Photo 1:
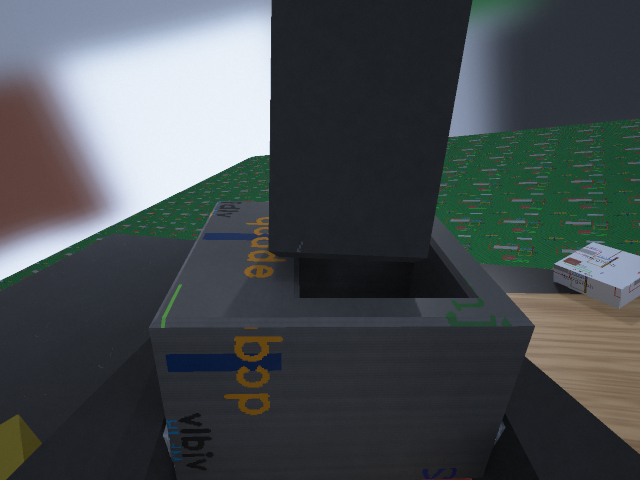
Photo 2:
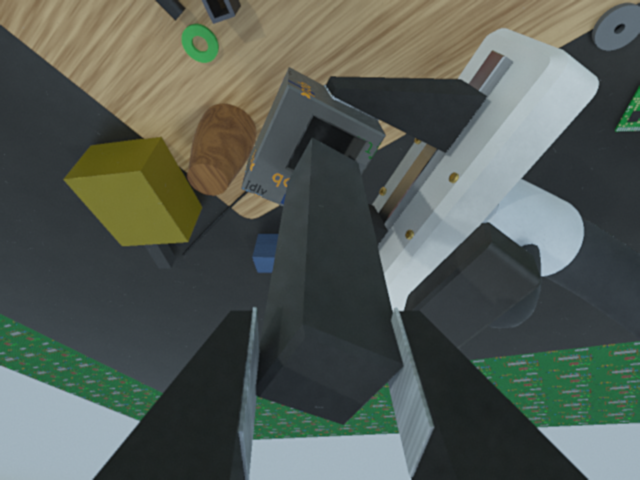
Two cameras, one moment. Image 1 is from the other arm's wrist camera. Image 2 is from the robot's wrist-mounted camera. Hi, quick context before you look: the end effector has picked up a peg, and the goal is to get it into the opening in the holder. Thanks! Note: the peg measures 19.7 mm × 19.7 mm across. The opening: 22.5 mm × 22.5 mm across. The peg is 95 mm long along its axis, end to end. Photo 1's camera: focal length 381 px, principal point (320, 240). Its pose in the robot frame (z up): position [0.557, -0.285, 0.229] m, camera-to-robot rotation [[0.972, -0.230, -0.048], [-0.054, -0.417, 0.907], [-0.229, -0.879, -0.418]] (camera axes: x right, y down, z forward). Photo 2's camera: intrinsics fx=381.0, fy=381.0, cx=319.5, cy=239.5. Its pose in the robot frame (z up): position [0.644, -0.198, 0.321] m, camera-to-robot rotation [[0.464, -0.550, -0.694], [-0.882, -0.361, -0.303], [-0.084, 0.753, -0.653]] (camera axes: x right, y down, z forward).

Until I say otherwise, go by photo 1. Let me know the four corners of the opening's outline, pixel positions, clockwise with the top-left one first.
(298, 225), (420, 226), (471, 294), (299, 294)
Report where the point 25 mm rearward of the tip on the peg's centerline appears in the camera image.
(357, 48)
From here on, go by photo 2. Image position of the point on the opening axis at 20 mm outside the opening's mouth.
(330, 179)
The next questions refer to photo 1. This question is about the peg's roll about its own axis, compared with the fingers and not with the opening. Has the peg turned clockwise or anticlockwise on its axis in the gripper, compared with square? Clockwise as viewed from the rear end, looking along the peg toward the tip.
Clockwise
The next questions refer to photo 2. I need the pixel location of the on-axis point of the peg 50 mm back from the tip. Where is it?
(323, 241)
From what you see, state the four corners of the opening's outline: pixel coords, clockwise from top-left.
(313, 116), (366, 142), (337, 190), (287, 168)
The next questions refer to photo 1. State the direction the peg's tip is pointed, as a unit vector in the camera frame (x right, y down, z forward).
[-0.06, 0.93, 0.36]
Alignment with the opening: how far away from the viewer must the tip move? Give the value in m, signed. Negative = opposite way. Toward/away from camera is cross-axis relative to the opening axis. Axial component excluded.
0.0017
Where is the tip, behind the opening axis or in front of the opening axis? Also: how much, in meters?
In front, 0.0017 m
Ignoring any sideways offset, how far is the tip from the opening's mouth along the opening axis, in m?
0.0035 m
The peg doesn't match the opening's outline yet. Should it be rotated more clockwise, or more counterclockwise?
It should be rotated more counterclockwise.
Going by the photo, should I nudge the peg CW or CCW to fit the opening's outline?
Nudge it 1.8° CCW.
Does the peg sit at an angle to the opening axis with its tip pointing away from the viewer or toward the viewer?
Toward
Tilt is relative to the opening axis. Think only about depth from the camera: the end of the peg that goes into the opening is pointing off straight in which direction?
Toward the camera
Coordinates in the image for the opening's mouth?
(371, 254)
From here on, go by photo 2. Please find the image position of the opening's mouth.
(326, 155)
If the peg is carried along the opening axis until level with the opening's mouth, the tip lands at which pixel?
(321, 167)
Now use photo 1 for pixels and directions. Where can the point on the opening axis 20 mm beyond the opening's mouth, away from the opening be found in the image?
(386, 121)
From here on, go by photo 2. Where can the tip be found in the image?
(322, 171)
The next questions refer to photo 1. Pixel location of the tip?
(341, 235)
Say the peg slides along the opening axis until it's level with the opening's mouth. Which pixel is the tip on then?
(339, 256)
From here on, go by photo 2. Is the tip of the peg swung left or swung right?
It's swung right.
